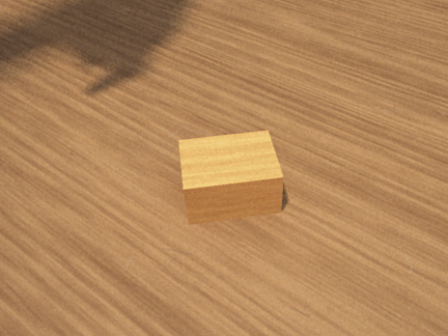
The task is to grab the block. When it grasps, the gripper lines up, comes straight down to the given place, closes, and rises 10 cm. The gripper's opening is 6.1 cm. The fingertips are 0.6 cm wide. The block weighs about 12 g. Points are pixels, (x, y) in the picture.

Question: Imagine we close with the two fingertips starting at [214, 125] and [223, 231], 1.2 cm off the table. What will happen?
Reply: It's held firmly, and lifts cleanly.
